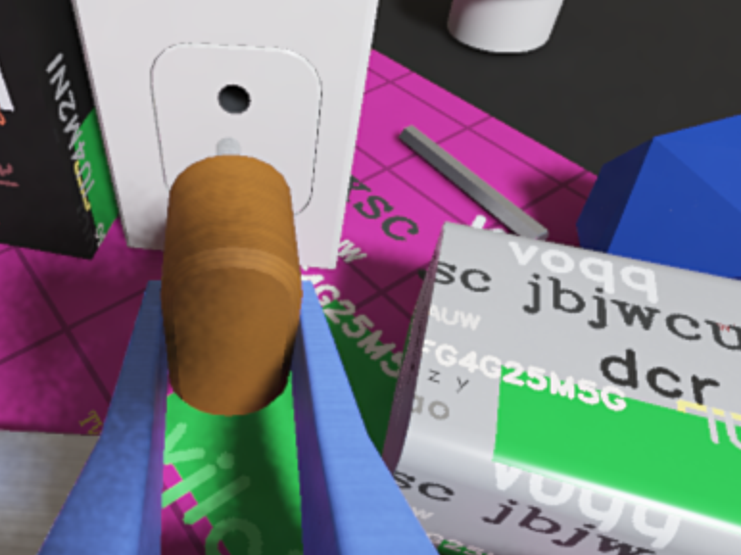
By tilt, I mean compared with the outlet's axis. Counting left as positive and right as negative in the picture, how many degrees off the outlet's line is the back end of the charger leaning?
-11°
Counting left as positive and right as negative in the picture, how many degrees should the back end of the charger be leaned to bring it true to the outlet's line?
11°
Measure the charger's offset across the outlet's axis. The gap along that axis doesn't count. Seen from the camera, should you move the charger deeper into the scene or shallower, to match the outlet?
Shallower
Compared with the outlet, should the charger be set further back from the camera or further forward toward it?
Further forward
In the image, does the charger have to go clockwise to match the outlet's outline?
No.
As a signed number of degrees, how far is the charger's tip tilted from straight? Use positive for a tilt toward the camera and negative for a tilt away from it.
-3°
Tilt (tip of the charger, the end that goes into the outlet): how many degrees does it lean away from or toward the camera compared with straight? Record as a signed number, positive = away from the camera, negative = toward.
3°
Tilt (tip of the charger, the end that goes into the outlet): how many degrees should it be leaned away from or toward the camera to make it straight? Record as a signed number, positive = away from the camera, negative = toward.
-3°
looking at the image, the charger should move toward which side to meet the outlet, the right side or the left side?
the left side
